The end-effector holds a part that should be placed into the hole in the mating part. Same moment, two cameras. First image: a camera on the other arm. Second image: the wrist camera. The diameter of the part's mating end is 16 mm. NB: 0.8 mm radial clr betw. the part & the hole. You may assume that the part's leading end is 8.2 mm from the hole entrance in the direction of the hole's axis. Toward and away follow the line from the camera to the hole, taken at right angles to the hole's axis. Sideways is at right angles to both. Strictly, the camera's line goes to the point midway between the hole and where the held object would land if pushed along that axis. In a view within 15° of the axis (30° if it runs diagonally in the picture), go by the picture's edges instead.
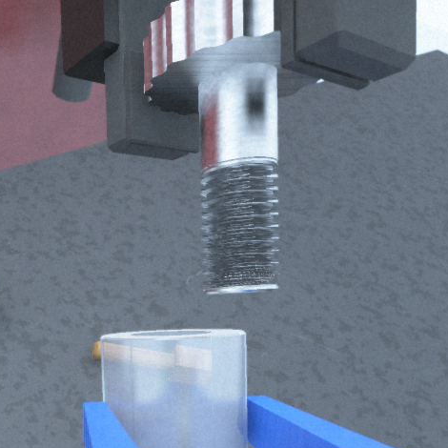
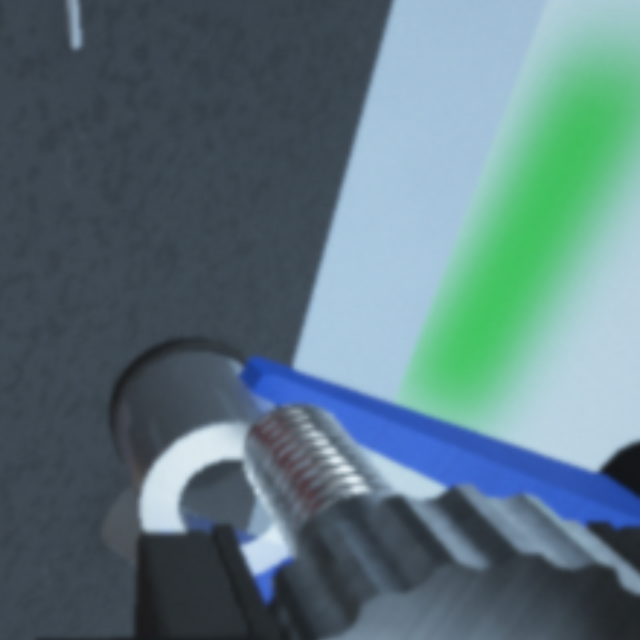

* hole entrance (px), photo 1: [170, 333]
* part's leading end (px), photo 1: [239, 292]
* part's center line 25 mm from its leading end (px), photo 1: [238, 177]
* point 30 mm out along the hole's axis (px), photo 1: [166, 194]
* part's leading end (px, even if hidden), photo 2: [292, 447]
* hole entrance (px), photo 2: [229, 504]
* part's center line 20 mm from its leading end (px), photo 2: [339, 517]
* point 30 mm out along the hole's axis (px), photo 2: [281, 621]
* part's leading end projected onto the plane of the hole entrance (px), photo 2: [276, 424]
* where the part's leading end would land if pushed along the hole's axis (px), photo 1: [240, 329]

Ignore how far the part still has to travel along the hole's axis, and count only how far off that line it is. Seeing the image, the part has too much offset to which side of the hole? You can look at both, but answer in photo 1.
The right

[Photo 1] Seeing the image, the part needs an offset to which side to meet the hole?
The left

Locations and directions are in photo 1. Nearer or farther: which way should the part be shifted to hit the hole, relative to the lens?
Nearer

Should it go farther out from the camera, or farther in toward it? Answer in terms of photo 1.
Farther in toward the camera, 6.6 mm.

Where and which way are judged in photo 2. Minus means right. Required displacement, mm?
13.0 mm

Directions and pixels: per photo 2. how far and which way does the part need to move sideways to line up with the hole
13.0 mm left
